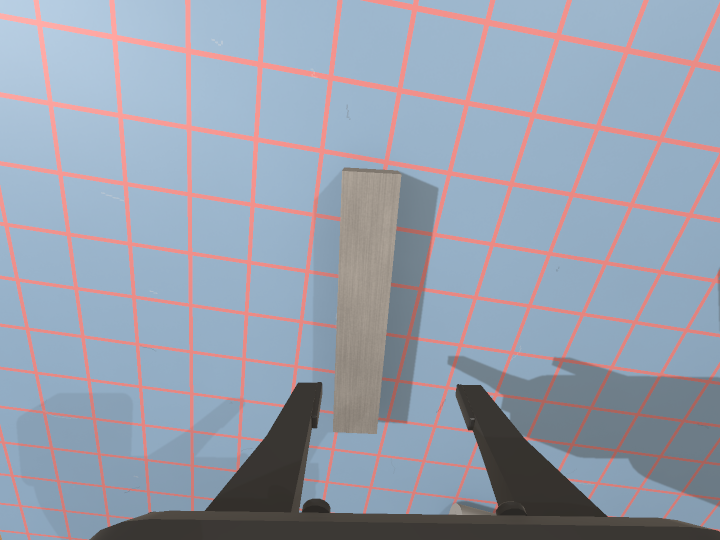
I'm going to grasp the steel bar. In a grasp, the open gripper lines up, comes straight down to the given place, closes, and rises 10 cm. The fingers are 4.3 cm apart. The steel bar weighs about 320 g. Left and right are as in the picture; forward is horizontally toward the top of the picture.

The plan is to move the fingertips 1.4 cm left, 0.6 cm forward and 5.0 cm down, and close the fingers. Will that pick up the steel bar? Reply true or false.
true

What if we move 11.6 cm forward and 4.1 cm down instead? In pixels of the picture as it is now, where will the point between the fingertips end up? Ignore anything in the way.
(390, 0)

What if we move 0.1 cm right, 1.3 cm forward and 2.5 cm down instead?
(388, 315)

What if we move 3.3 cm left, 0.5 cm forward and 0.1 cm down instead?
(285, 374)

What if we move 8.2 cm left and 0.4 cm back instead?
(140, 398)

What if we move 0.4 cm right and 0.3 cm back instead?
(401, 396)

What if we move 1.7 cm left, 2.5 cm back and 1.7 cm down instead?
(340, 411)

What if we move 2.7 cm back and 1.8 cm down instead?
(383, 411)

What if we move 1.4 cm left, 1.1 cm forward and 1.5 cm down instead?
(346, 332)
